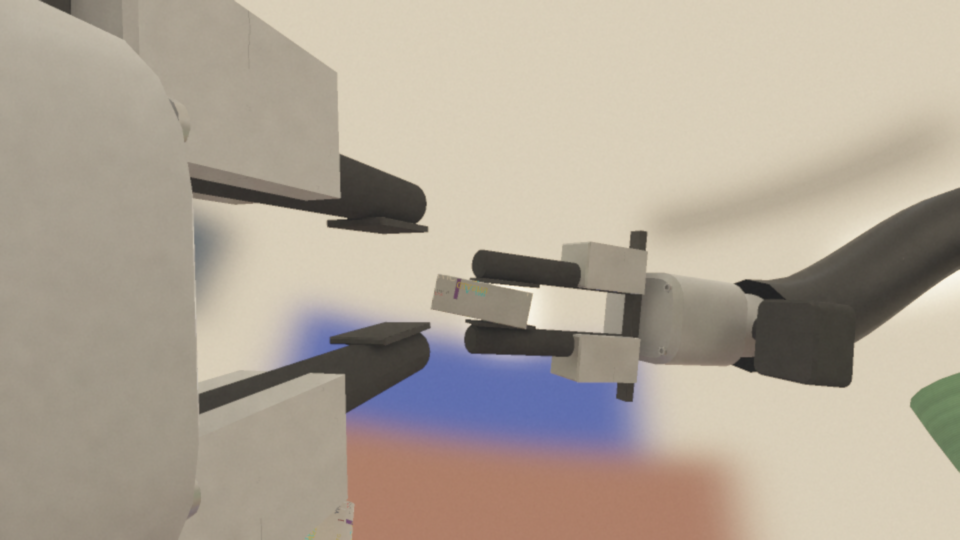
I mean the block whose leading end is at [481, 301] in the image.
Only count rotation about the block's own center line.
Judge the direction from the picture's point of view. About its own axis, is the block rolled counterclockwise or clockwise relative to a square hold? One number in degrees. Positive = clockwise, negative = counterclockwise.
6
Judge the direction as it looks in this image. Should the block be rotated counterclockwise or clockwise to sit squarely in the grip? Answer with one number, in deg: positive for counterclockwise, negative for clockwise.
6
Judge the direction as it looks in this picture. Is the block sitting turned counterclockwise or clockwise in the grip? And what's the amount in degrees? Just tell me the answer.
clockwise, 6°
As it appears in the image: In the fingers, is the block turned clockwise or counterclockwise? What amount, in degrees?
clockwise, 6°
